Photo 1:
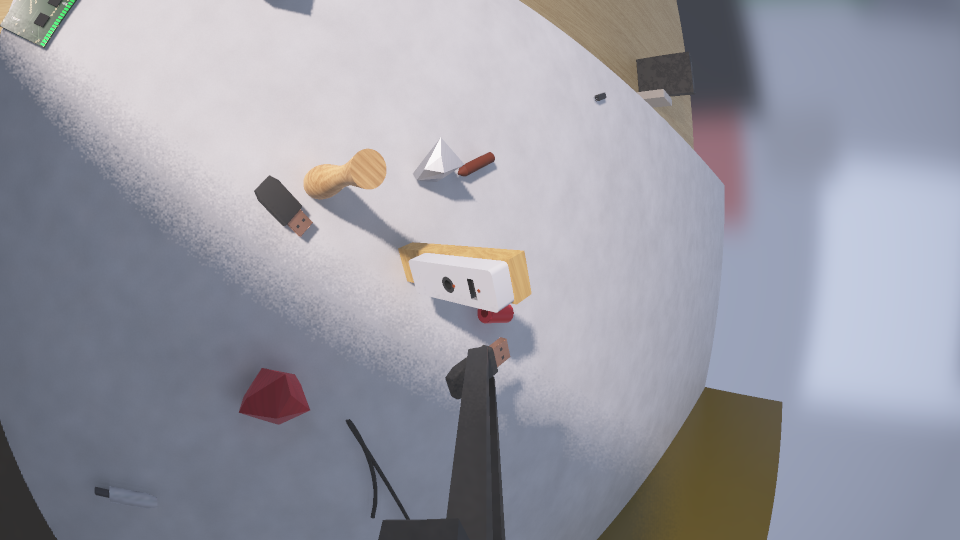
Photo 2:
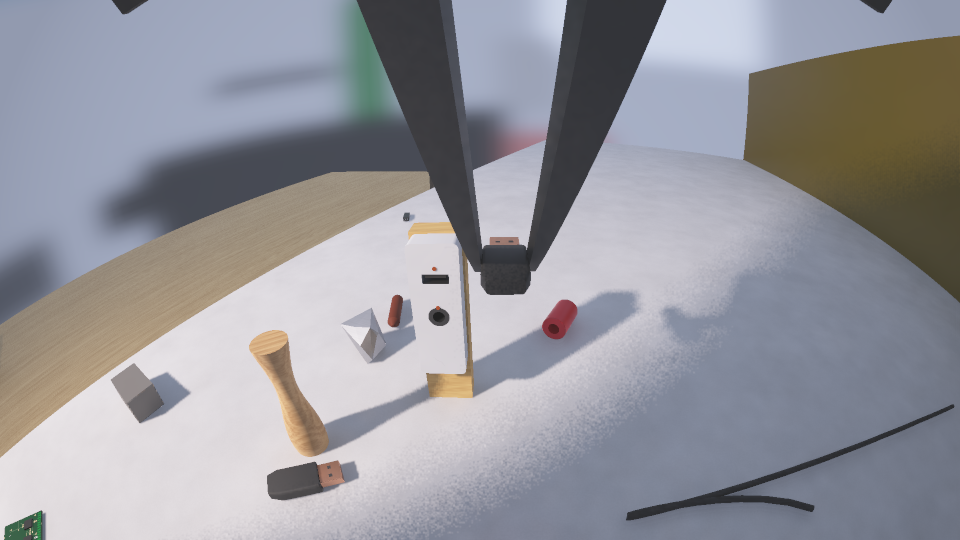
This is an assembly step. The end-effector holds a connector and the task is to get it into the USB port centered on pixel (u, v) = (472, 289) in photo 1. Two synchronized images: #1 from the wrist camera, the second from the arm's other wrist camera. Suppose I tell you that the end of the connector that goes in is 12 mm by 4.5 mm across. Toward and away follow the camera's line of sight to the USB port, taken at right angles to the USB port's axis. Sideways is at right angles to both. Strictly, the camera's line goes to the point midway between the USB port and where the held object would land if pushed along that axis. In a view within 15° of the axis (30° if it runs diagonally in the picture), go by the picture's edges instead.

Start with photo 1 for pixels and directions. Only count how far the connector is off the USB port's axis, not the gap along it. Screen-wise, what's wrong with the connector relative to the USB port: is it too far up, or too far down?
It's too far down on the screen.
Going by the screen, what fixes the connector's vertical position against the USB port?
Bring it higher
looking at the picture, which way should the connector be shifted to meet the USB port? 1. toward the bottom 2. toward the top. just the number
2
